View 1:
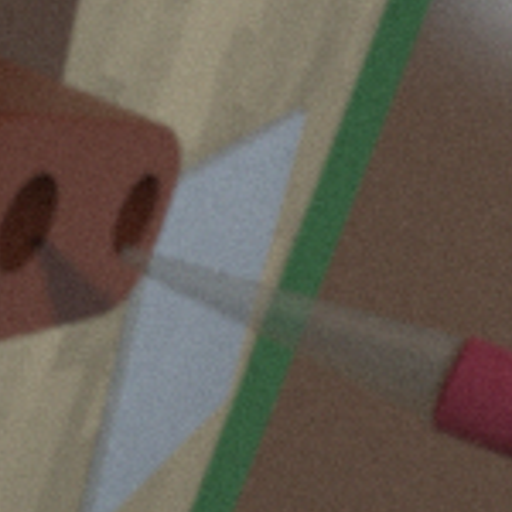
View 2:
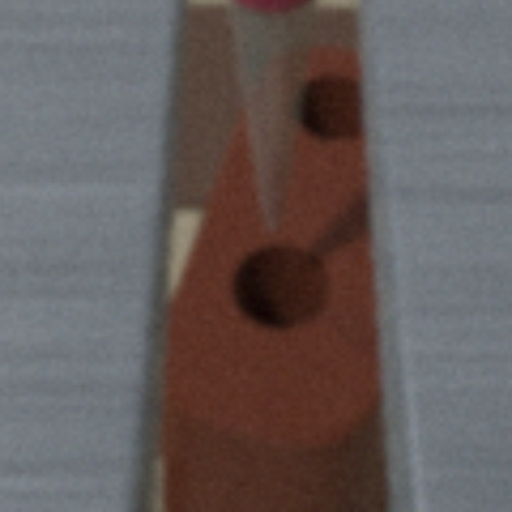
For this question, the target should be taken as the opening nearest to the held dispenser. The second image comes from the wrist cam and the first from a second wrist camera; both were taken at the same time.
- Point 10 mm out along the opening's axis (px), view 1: (106, 253)
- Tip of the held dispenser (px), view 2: (273, 225)
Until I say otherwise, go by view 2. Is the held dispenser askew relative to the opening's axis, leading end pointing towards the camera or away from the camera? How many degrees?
0 degrees
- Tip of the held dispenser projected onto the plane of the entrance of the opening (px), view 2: (273, 288)
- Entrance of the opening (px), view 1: (27, 223)
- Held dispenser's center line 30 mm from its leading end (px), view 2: (273, 60)
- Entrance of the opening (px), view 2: (280, 285)
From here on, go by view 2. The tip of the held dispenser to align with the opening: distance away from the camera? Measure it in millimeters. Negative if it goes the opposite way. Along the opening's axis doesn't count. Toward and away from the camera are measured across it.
0.4
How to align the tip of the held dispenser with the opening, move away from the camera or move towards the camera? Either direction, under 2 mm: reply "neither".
neither
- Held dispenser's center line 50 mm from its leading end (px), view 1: (493, 398)
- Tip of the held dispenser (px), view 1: (124, 254)
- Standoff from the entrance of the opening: 12.3 mm
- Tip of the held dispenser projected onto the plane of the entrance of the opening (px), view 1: (27, 216)
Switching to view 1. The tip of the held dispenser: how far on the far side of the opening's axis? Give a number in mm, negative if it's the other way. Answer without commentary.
-0.8
